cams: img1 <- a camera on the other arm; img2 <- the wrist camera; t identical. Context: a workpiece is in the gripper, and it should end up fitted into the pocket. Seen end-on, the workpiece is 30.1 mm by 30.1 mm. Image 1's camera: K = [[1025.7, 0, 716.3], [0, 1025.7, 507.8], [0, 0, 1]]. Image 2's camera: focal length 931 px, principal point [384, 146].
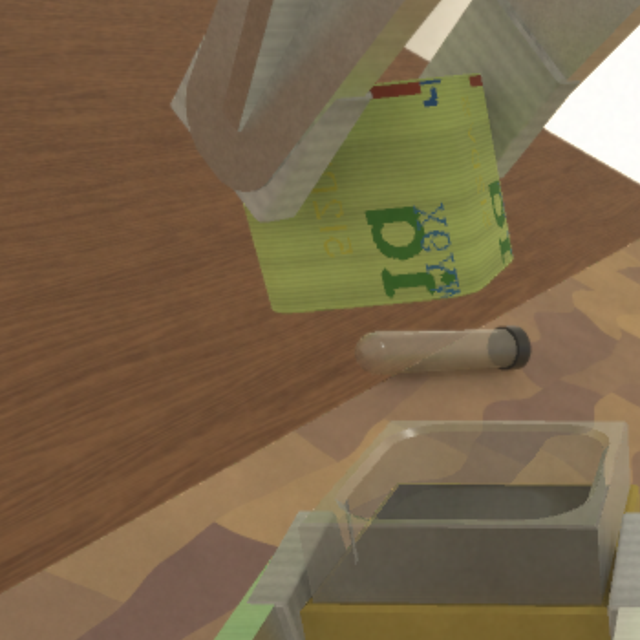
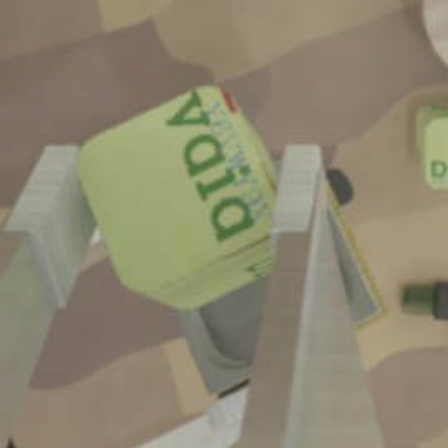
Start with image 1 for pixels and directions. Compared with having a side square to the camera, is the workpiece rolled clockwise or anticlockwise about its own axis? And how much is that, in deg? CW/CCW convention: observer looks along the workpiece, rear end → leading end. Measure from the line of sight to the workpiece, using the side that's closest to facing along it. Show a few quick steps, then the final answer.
Across its leading end, its midline runs from [301, 292] to [500, 274]
Square to the camera, that would run from [294, 299] to [501, 268]
So it's rolled about 19° clockwise
Final answer: Clockwise, 19 degrees
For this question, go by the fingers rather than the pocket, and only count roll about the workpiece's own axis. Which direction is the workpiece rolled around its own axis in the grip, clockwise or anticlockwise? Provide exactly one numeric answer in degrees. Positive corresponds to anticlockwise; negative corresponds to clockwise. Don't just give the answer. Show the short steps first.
Across its leading end, its midline runs from [301, 292] to [500, 274]
Square in the fingers, that would run from [328, 282] to [479, 284]
So it's rolled about 26° anticlockwise
Final answer: 26
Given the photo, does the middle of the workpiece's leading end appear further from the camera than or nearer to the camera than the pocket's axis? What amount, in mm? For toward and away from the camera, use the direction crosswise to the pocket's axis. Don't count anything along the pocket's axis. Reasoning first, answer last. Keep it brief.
Leading end at [400, 283], pocket at [481, 466]
Gap along the axis ≈ 29.3 mm
Pushed straight in, it lands at [424, 464]
Its miss has a component of 7.5 px further from the camera
Scale that way ≈ 2.35 px/mm
Offset = 7.5 / 2.35 = 3.2 mm
Final answer: Further, 3.2 mm
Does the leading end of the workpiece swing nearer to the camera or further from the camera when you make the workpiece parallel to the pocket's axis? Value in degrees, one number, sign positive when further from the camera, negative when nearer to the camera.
3
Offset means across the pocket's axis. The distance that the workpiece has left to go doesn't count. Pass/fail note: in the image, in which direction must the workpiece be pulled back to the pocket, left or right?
Right
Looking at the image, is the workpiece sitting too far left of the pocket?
Yes
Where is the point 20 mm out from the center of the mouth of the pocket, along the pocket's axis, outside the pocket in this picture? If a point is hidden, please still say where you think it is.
[468, 345]
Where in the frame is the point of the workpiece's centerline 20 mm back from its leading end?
[368, 141]
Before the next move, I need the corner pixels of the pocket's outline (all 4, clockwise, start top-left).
[401, 425], [608, 426], [579, 517], [326, 515]
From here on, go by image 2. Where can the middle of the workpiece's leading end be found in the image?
[214, 217]
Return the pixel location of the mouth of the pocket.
[256, 268]
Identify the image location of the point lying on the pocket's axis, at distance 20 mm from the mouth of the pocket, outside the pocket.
[239, 263]
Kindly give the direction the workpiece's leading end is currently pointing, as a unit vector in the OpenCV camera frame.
[0.06, 0.27, 0.96]
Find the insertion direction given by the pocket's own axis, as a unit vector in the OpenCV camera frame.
[0.04, 0.18, 0.98]
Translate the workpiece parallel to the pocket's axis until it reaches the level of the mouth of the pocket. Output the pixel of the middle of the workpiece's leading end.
[241, 231]
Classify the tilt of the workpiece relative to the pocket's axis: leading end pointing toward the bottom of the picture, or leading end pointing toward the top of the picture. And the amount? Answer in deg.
Down, 5 degrees
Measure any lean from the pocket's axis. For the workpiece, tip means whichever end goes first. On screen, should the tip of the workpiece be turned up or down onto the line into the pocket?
up
